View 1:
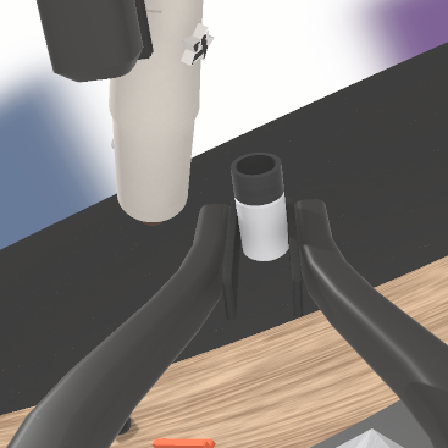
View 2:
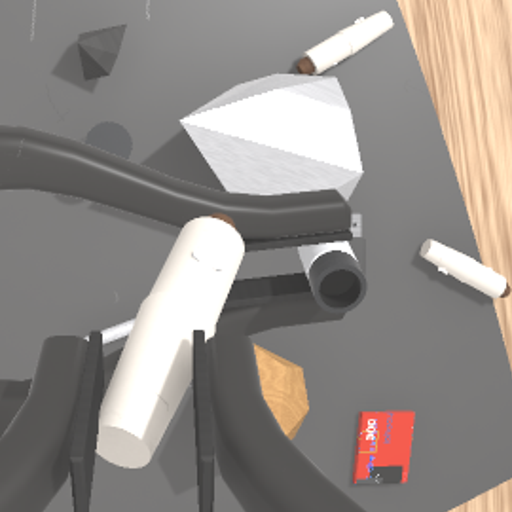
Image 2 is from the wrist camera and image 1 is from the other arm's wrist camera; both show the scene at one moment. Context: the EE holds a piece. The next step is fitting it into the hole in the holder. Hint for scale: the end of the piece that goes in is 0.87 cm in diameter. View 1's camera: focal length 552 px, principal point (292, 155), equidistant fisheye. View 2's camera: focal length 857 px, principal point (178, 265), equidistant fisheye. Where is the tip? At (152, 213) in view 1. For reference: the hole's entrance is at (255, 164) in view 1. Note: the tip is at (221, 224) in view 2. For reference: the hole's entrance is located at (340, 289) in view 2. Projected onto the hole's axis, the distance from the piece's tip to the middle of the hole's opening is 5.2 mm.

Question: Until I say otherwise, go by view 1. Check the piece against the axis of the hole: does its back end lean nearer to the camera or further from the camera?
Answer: nearer
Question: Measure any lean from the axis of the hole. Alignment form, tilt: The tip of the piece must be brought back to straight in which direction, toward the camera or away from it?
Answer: The tip must be brought back 22° toward the camera.
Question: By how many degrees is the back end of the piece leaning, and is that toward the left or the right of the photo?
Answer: 11°, toward the right.
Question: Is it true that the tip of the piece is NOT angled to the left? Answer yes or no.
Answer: no
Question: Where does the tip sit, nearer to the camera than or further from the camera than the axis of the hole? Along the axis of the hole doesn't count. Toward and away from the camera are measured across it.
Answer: nearer
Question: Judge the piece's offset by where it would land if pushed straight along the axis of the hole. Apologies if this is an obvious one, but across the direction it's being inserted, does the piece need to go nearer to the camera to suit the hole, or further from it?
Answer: further
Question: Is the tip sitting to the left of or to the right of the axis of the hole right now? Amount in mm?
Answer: 22.6 mm left
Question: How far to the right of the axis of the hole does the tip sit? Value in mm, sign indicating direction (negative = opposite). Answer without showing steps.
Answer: -22.6
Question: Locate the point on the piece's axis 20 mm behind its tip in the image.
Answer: (153, 140)
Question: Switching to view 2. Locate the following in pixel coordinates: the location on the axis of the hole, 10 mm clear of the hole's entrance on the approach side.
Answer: (349, 311)
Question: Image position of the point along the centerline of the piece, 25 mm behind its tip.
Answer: (182, 309)
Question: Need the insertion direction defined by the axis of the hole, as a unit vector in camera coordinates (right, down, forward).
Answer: [-0.01, -0.42, 0.91]
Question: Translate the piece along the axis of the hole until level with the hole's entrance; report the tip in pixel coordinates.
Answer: (219, 214)
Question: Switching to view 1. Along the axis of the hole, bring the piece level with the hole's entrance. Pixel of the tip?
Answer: (157, 235)
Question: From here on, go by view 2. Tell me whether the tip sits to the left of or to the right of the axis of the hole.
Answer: left
